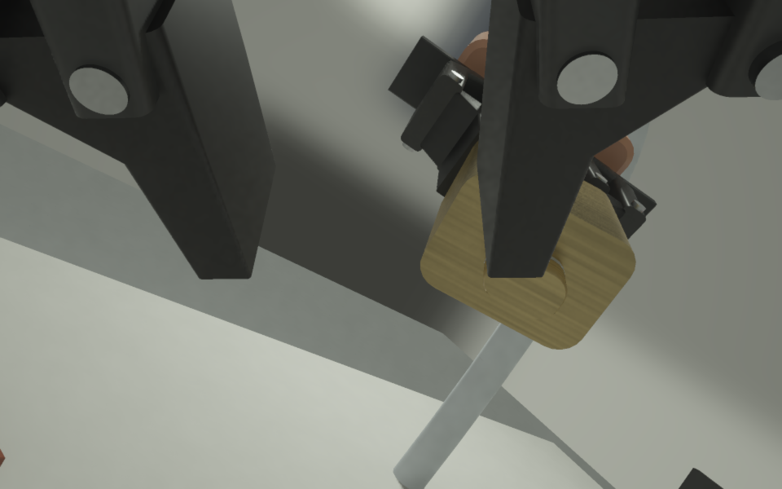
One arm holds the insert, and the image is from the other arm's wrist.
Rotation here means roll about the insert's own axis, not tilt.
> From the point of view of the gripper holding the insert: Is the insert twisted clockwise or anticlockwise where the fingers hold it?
Clockwise
